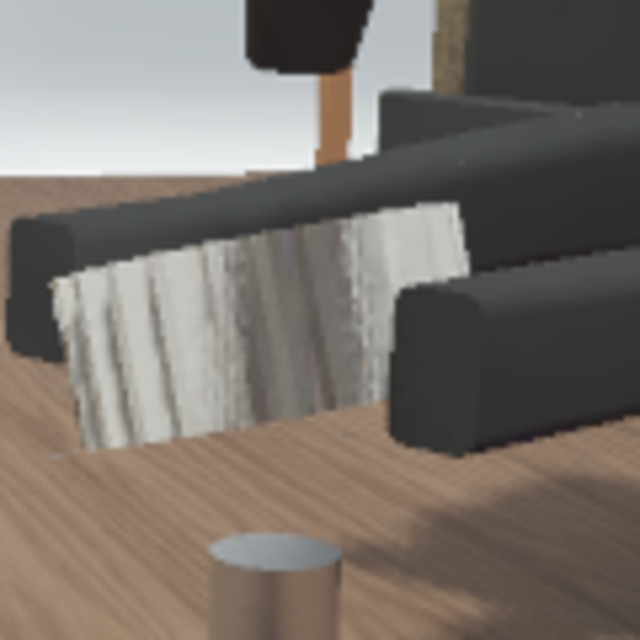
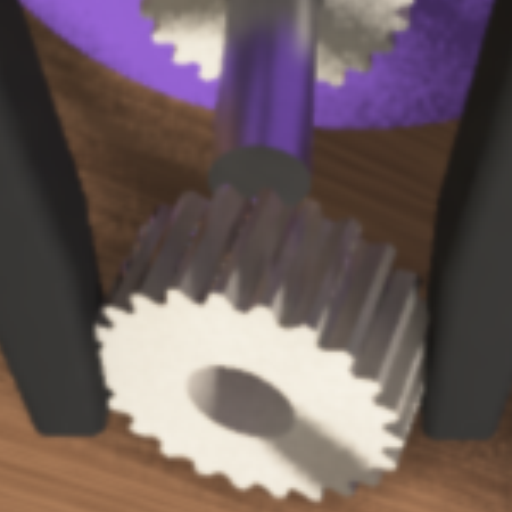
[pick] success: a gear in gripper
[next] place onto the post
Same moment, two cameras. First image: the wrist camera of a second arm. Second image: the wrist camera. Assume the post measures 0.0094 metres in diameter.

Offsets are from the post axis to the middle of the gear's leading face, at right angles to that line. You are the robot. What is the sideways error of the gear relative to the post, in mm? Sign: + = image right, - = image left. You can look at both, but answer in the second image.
+3 mm

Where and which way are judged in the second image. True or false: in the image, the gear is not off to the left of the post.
True

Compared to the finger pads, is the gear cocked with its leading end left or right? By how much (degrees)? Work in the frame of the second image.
17 deg right

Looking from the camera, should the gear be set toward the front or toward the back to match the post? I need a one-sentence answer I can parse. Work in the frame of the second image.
It should be set toward the front.

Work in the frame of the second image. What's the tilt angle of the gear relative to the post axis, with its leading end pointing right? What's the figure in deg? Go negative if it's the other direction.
+16

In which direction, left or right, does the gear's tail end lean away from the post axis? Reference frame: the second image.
left

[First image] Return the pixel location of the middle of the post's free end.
x=275, y=551

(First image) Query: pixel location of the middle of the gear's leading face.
x=284, y=411

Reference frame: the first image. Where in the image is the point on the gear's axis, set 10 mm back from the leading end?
x=257, y=268

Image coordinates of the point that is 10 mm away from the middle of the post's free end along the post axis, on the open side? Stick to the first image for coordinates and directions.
x=279, y=415

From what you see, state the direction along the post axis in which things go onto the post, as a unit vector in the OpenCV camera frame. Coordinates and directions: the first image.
[-0.02, 0.98, 0.20]

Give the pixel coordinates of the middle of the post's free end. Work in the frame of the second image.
x=259, y=180

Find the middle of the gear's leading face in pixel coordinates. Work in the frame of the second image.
x=285, y=299

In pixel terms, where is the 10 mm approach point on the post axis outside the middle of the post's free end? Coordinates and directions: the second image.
x=252, y=264

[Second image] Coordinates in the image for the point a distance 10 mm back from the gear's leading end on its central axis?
x=247, y=386

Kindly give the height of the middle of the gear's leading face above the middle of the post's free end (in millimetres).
11

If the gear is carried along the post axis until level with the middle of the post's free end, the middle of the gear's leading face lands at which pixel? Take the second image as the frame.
x=290, y=204

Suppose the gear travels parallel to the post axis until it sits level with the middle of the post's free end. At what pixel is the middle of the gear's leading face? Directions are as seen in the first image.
x=279, y=568

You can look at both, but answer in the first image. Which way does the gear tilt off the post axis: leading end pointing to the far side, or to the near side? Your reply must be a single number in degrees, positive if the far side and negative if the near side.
-10

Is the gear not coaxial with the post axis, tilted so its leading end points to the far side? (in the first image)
no

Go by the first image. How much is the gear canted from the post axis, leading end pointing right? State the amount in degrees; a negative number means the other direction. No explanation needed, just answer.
+12
